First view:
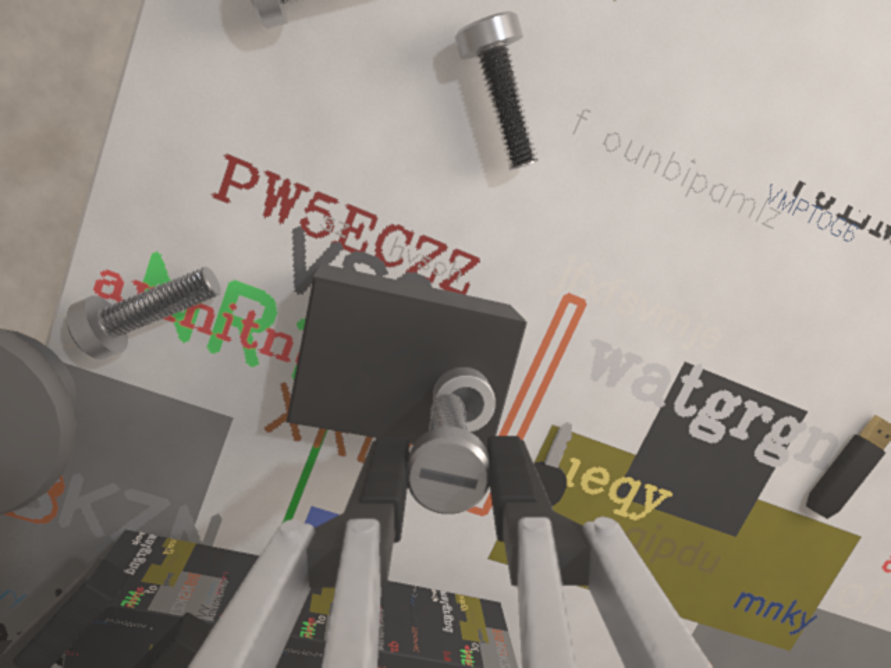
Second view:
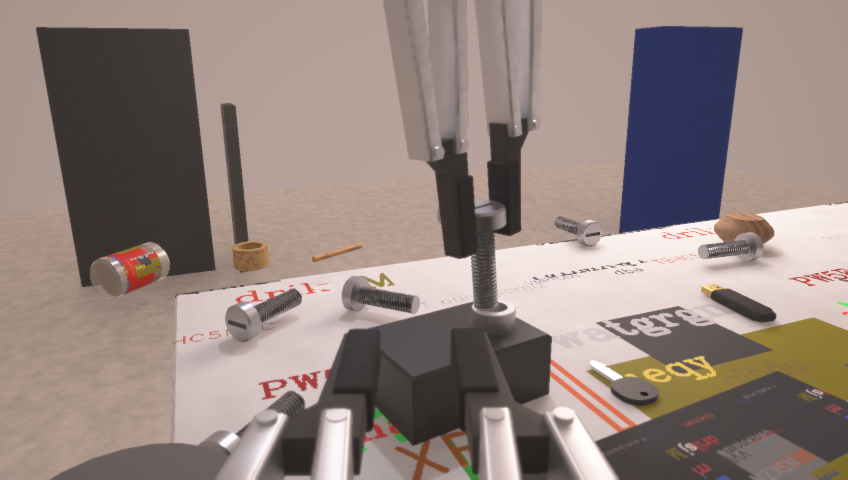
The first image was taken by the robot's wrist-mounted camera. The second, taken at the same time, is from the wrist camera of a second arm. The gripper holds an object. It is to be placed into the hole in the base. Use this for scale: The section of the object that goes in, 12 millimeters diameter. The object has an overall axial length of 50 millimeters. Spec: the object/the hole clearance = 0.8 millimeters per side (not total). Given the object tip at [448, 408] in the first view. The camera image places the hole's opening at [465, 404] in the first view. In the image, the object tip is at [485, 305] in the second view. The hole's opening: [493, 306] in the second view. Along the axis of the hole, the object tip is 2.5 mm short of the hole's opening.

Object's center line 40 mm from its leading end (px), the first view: [448, 461]
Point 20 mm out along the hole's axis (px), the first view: [473, 428]
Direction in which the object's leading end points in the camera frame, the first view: [-0.01, -0.25, 0.97]
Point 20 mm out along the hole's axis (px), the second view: [494, 268]
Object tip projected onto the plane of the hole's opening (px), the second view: [485, 310]
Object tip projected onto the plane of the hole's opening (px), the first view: [447, 405]

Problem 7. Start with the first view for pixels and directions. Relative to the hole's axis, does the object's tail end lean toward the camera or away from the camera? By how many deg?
Toward, 1.9°

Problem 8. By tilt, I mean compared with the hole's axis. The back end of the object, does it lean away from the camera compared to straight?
No

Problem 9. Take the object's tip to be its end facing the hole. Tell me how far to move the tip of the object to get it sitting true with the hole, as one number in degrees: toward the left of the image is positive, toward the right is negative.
5.3°

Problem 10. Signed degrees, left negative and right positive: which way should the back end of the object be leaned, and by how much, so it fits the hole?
+5.3°

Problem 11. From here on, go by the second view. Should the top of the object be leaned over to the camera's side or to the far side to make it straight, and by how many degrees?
To the far side, 4.2 degrees.

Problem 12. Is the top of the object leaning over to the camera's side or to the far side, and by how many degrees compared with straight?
To the camera's side, 4.2 degrees.
